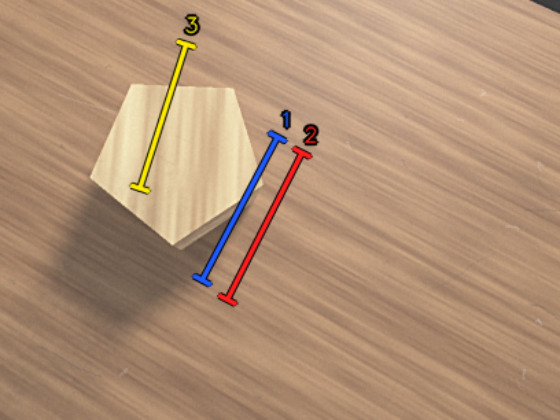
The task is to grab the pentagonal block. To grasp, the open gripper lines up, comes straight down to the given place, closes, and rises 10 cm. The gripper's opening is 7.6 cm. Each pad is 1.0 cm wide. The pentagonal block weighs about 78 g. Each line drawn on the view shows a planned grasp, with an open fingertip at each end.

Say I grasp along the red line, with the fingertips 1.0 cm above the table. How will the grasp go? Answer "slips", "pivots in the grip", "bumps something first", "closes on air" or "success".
closes on air
